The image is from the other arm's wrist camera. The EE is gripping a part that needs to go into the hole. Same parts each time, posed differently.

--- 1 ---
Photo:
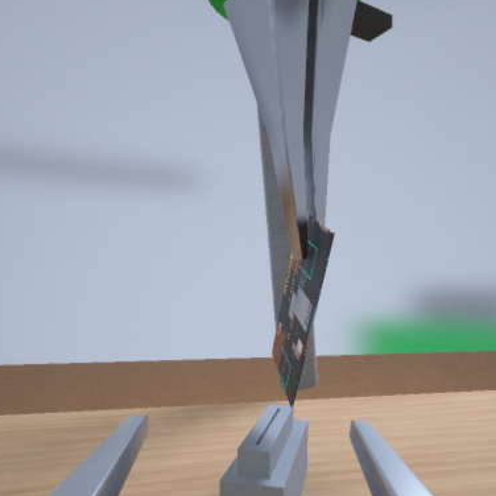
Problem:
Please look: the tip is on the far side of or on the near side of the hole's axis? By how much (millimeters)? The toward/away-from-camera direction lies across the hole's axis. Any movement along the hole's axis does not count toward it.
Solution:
far side, 9.7 mm
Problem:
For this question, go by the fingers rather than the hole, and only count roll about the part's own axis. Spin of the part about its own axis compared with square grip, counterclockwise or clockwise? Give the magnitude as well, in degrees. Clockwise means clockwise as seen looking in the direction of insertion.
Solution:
clockwise, 24.9°
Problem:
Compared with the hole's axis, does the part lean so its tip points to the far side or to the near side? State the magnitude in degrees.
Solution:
far side, 17.6°
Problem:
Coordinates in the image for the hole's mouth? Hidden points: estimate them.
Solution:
(269, 424)
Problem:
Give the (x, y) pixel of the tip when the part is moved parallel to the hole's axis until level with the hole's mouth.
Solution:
(280, 418)

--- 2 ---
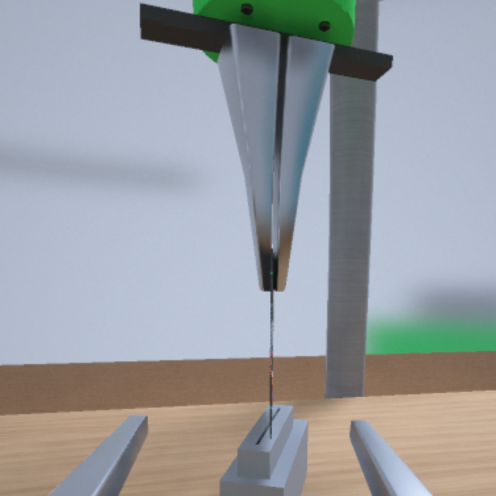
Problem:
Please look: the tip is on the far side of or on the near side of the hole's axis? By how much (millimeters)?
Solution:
near side, 2.2 mm
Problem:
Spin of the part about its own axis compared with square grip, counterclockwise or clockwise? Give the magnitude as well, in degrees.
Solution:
clockwise, 18.0°
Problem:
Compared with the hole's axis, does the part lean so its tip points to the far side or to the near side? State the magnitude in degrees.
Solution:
0.0°
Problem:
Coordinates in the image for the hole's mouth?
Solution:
(269, 424)
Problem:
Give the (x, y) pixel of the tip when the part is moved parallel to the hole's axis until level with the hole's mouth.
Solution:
(271, 425)

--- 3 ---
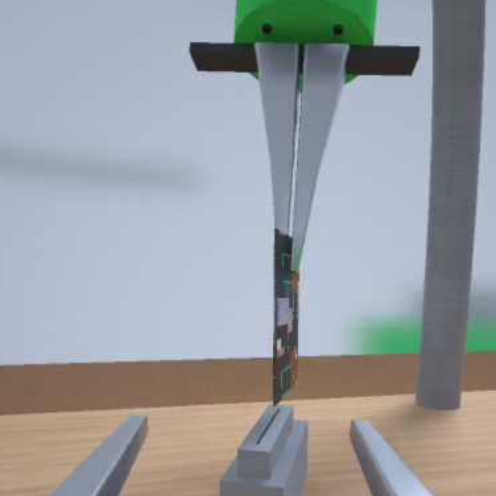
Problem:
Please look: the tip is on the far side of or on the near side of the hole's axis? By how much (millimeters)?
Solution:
far side, 11.7 mm
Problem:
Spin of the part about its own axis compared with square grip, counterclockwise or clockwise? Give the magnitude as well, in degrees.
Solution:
clockwise, 10.4°
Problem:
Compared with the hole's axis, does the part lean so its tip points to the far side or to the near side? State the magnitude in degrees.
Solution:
near side, 1.6°
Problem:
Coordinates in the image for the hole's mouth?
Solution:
(269, 424)
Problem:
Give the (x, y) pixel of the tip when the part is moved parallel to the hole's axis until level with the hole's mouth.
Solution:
(286, 417)

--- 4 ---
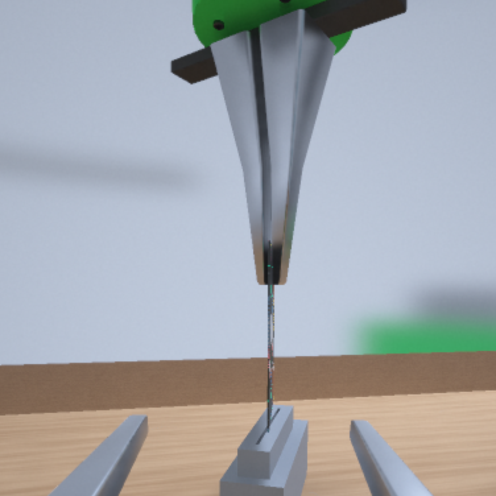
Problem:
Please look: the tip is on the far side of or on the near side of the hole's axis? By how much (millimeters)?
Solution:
near side, 2.6 mm
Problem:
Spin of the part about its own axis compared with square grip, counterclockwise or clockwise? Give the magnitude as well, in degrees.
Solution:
counterclockwise, 30.4°
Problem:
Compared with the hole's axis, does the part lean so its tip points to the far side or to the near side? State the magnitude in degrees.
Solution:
0.0°
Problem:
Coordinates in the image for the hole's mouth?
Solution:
(269, 424)
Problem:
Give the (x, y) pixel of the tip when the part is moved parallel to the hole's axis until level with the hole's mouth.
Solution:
(270, 426)
